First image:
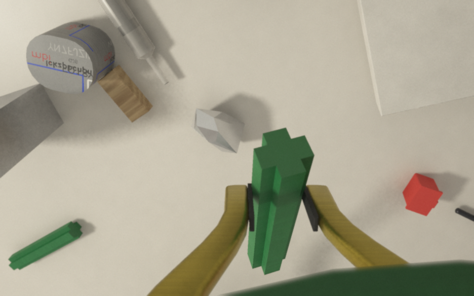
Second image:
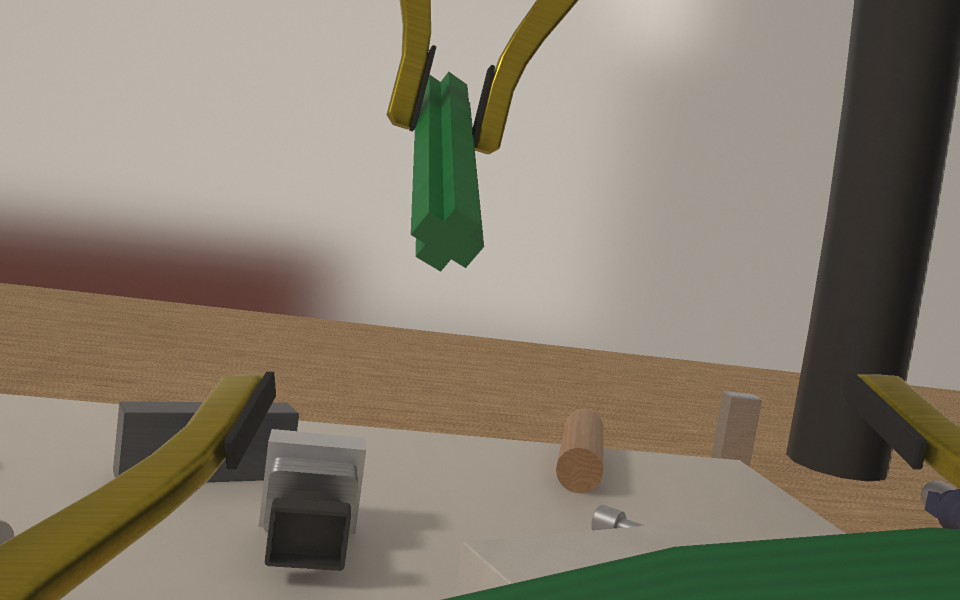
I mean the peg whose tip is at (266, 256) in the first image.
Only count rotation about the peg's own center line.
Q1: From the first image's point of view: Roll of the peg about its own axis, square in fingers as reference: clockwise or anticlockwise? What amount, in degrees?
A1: 17° anticlockwise
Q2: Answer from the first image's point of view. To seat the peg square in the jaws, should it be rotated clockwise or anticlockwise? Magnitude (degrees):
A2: 17° clockwise
